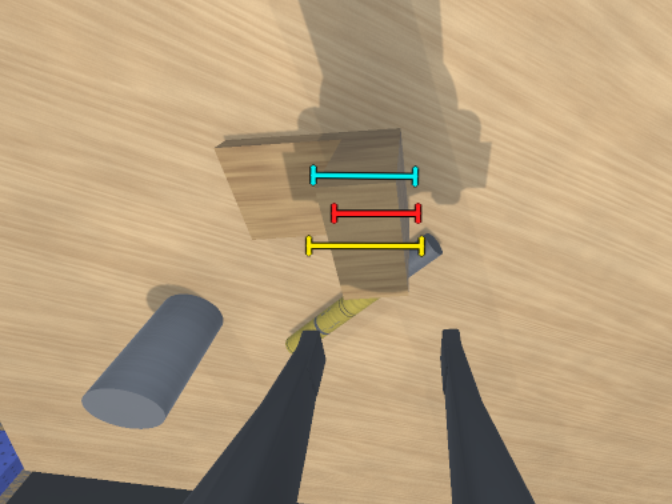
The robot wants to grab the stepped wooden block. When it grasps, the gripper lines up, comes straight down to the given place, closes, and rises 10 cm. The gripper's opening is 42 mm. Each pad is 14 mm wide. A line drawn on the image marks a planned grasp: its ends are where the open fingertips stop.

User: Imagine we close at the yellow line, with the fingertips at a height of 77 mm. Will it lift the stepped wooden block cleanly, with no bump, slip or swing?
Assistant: No
